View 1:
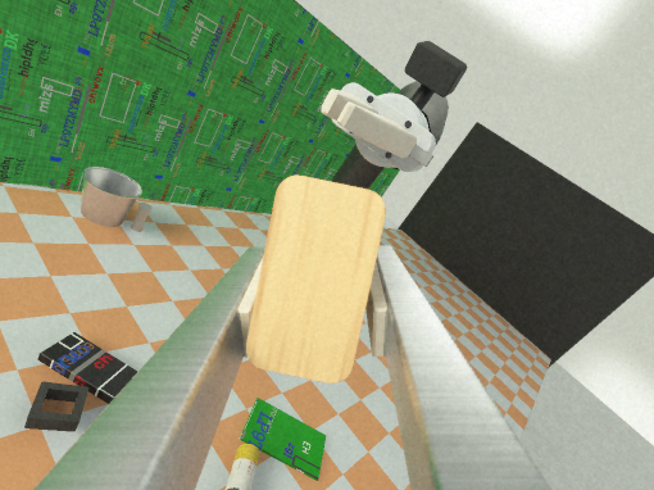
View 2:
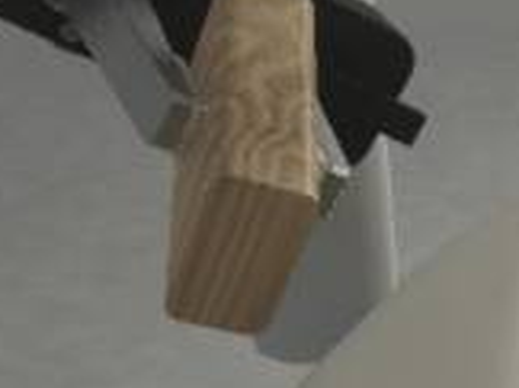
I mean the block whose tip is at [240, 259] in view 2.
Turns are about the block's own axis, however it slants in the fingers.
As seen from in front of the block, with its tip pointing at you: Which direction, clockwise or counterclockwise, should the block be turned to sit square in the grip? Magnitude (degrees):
clockwise, 12 deg

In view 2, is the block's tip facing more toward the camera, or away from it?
toward
